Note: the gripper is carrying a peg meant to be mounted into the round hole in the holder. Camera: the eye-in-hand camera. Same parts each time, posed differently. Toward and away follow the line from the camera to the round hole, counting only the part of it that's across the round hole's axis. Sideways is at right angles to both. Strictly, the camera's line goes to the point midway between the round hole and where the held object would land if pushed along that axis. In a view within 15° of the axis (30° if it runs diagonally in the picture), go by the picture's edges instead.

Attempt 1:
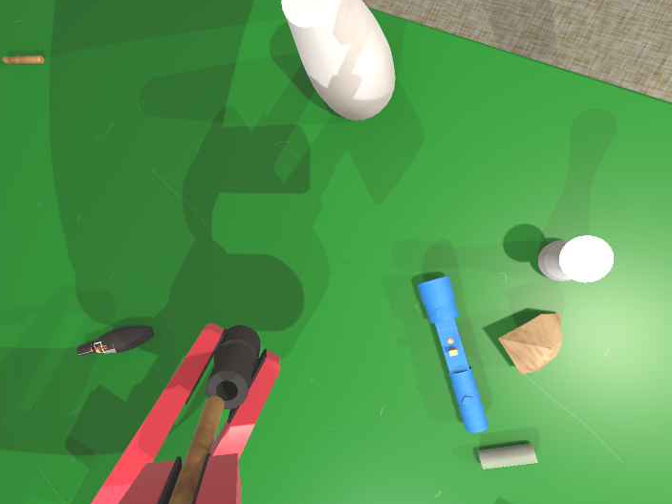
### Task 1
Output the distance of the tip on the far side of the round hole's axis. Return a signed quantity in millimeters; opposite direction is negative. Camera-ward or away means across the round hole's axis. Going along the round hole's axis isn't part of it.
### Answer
+2

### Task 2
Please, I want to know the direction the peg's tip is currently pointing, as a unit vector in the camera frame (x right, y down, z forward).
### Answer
[-0.06, -0.26, 0.96]

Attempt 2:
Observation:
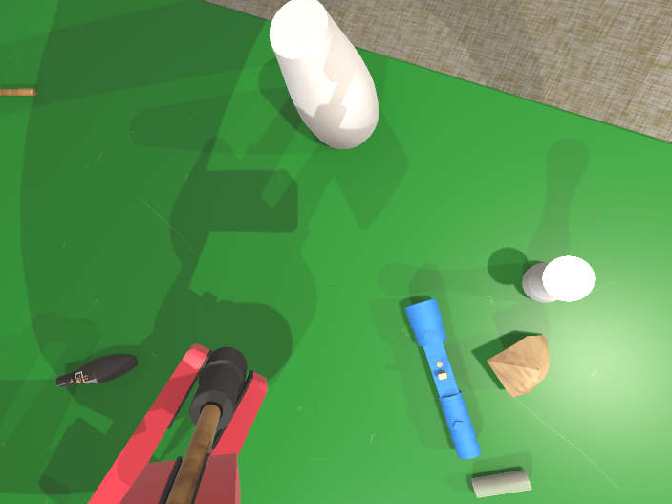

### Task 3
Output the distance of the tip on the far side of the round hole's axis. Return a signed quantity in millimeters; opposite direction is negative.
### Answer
0

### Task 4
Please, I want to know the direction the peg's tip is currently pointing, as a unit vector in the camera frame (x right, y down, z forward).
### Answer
[-0.10, -0.14, 0.98]

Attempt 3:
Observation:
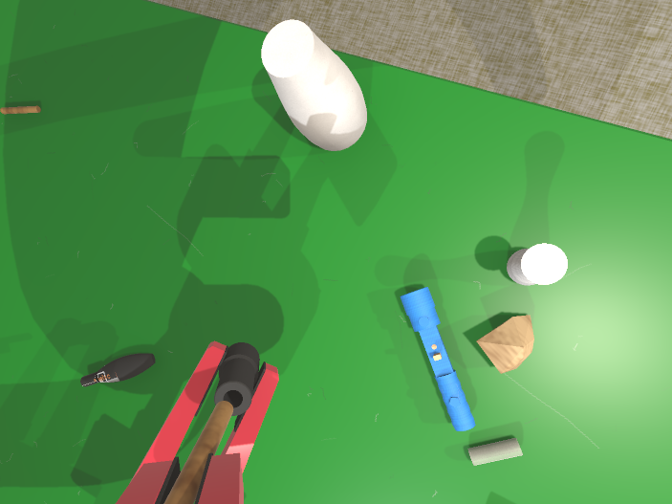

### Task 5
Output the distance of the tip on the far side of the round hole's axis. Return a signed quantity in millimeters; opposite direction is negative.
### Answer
-7

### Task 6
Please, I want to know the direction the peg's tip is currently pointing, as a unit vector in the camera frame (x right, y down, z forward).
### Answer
[0.02, -0.19, 0.98]

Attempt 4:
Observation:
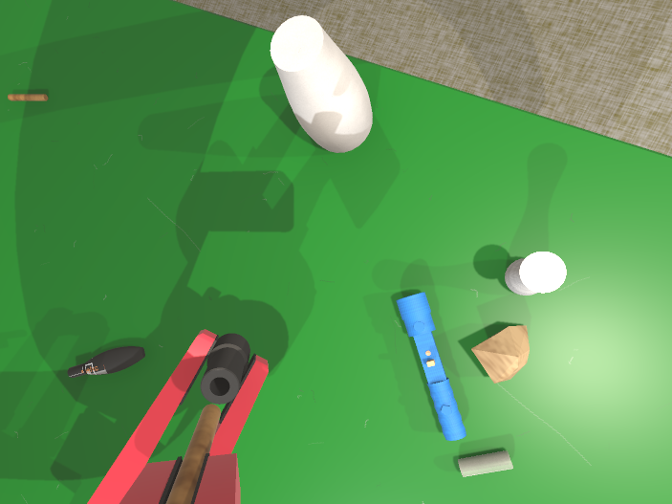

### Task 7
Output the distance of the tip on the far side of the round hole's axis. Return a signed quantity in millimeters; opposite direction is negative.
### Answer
+1

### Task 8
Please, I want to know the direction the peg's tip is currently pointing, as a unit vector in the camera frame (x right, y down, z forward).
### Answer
[-0.09, -0.15, 0.98]

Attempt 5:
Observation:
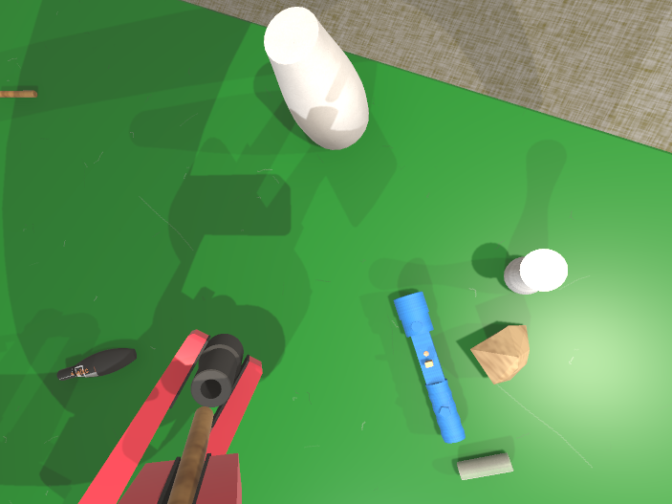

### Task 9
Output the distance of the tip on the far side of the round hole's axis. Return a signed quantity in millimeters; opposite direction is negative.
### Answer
+3

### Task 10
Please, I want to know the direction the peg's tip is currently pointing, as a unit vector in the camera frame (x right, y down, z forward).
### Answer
[-0.15, -0.12, 0.98]

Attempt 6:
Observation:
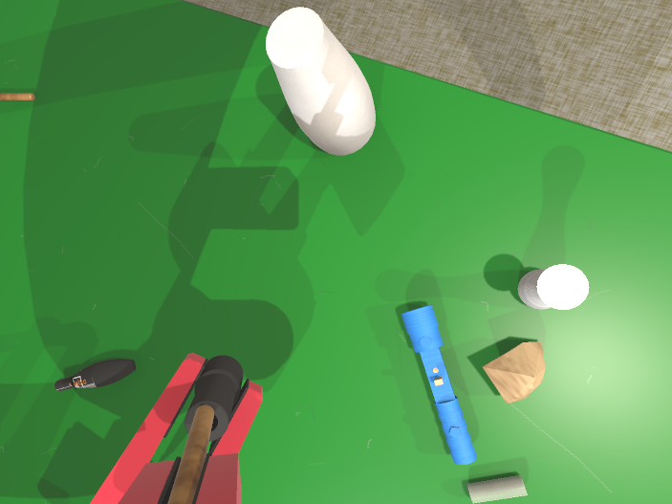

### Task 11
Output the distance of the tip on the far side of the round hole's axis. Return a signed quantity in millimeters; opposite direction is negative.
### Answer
-3

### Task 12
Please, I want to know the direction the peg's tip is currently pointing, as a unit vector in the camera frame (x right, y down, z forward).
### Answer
[-0.15, -0.14, 0.98]

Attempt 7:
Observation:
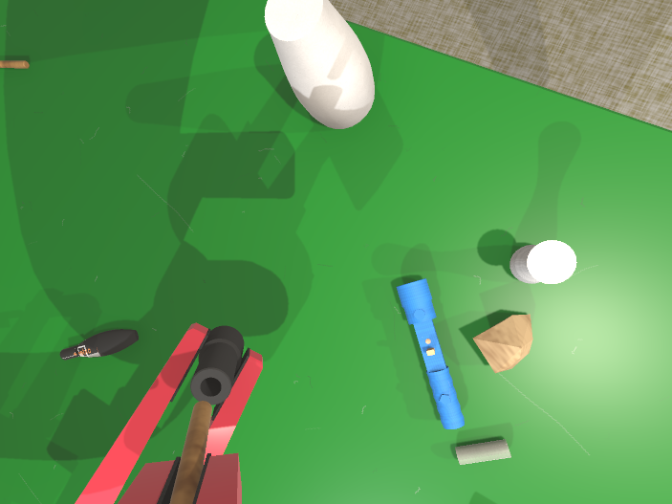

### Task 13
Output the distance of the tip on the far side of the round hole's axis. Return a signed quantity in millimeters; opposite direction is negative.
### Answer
+1

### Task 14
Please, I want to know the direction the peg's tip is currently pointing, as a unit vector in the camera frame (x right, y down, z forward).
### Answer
[-0.17, -0.20, 0.97]
